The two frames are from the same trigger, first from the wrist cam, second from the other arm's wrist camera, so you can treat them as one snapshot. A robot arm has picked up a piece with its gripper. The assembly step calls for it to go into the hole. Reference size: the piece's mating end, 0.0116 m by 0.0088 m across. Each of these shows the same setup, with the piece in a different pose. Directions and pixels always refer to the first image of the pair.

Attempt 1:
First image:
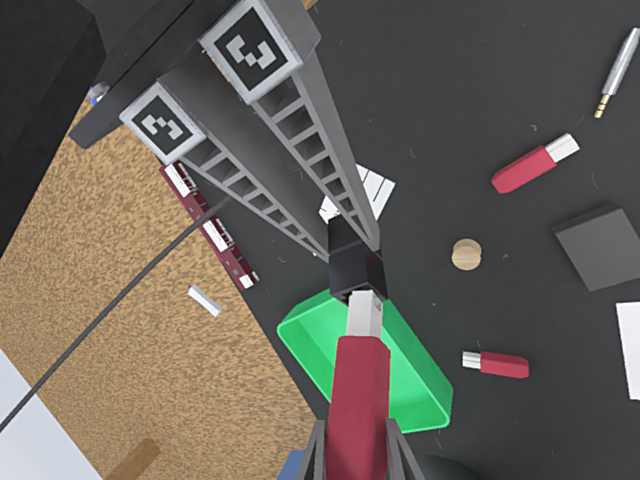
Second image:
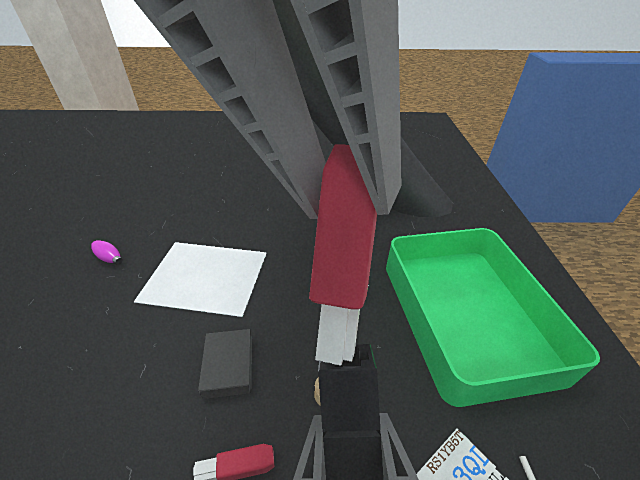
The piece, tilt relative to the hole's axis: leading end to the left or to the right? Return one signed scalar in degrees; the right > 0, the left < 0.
+10

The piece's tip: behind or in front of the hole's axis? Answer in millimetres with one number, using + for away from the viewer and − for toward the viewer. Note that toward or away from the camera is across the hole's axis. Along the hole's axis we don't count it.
-2.4
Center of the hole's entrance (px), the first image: (359, 298)

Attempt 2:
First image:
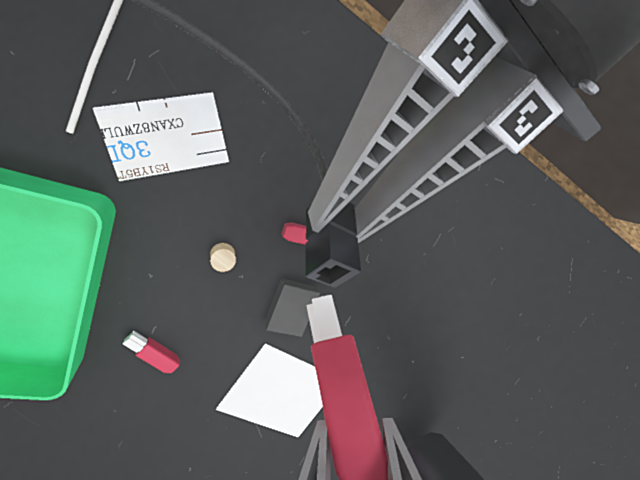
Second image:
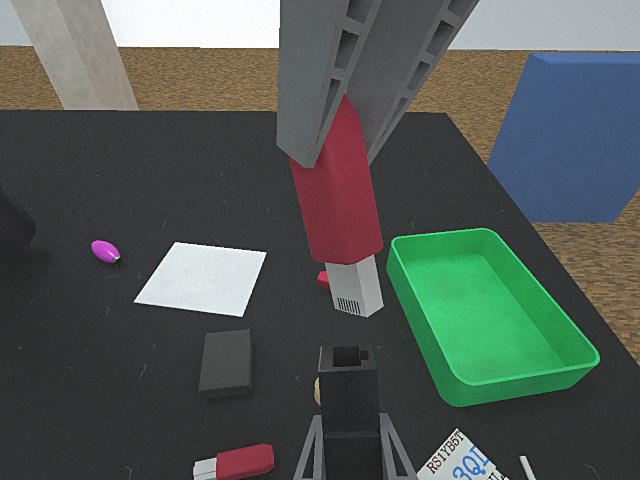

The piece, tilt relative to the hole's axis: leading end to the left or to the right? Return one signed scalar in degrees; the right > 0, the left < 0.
-11

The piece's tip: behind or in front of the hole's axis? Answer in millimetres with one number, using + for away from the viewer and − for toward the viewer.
-1.8
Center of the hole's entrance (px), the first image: (333, 275)
